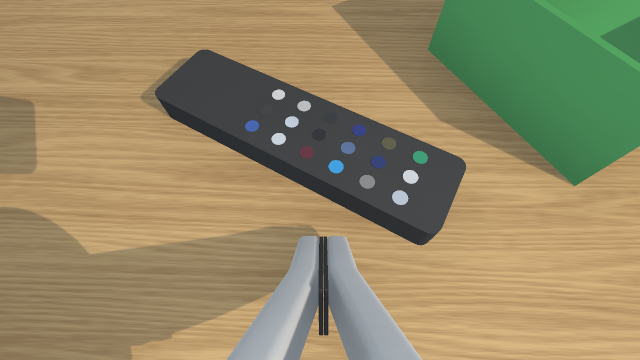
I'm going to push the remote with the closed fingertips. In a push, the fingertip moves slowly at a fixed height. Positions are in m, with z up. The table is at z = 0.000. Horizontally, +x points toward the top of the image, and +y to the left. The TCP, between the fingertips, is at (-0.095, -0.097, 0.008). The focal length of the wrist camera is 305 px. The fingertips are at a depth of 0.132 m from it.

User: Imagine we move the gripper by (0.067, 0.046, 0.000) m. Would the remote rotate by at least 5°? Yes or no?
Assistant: Yes
